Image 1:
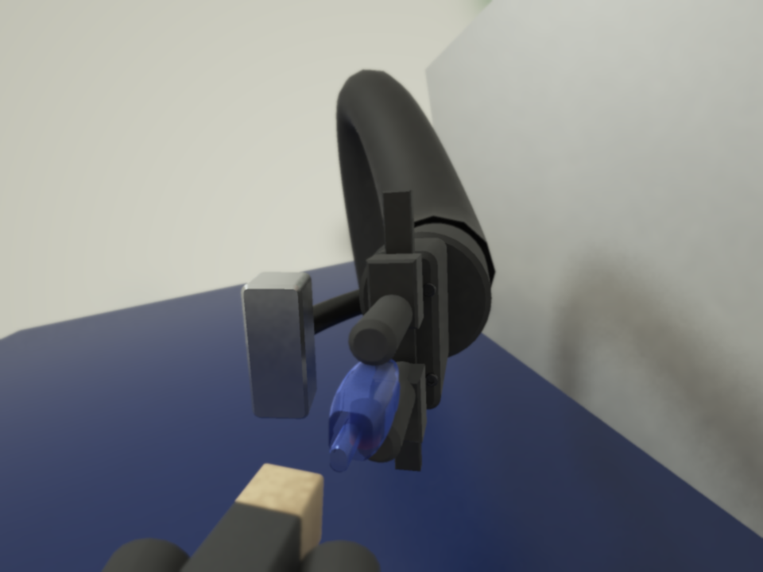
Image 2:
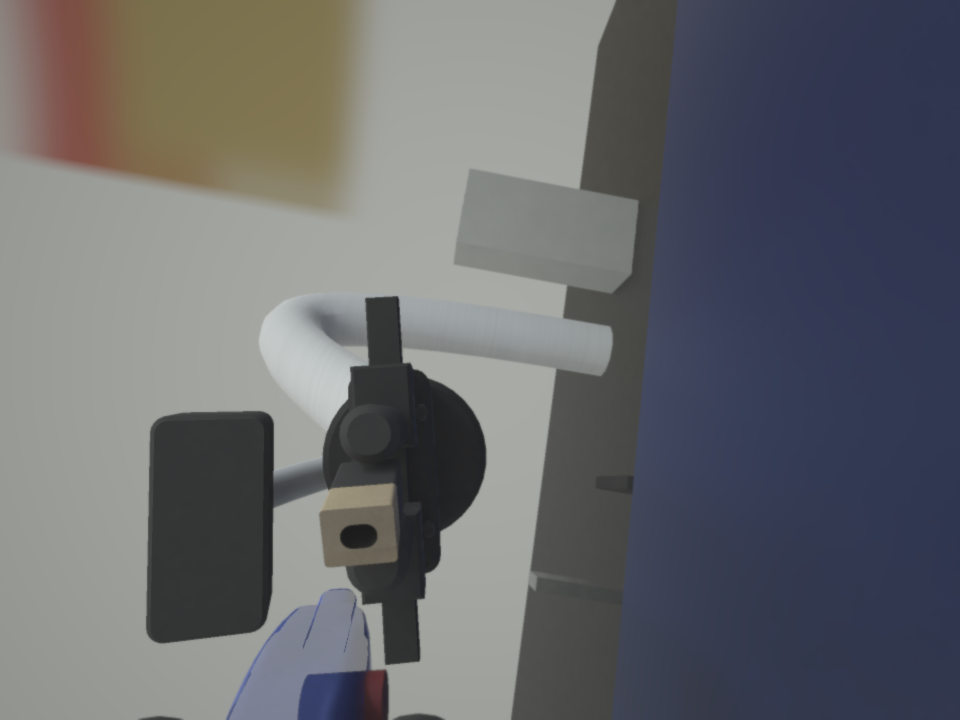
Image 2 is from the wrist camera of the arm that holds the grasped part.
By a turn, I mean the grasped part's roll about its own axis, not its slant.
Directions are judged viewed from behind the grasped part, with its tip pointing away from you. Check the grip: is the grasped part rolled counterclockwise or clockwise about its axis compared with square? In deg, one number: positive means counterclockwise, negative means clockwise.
+5
